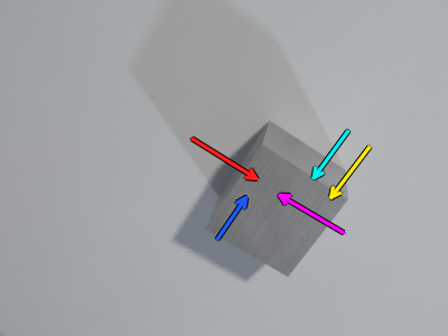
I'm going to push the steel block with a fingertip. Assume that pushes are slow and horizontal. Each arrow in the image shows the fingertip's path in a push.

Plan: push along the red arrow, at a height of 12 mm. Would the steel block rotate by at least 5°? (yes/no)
no

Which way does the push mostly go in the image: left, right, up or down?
right

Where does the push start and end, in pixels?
From (192, 138) to (256, 178)
